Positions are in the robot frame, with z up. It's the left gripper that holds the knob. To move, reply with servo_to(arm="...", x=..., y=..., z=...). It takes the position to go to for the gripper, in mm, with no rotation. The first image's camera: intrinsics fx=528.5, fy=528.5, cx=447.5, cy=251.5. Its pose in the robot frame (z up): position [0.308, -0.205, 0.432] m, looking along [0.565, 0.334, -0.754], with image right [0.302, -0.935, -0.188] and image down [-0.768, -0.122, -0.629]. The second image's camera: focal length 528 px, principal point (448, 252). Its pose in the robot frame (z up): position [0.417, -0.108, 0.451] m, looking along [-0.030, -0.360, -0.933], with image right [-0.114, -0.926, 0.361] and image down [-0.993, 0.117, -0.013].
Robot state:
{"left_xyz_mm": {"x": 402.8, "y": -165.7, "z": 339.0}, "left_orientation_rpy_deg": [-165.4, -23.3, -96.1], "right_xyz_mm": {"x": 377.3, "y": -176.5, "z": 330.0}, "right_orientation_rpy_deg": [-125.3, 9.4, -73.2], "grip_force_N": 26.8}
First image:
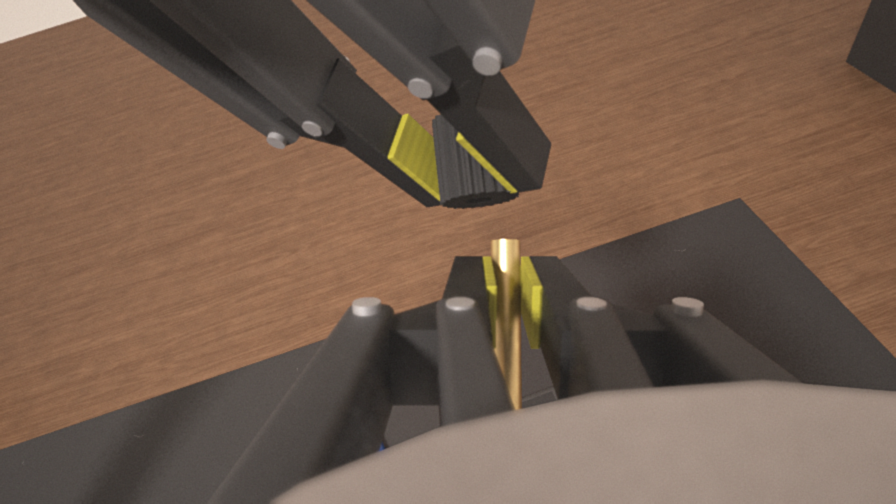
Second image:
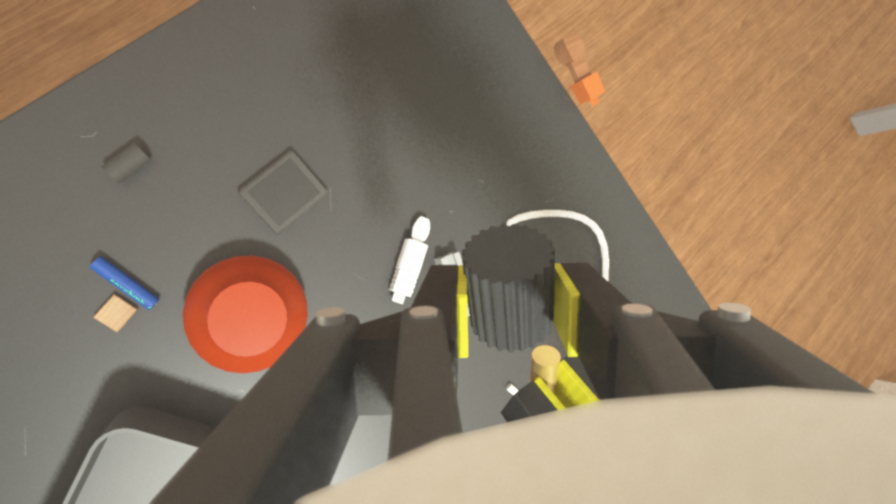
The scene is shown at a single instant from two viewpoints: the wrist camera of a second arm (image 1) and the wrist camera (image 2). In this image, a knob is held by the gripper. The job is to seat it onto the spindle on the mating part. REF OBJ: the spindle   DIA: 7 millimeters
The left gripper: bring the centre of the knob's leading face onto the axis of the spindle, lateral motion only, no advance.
servo_to(arm="left", x=401.0, y=-173.2, z=343.6)
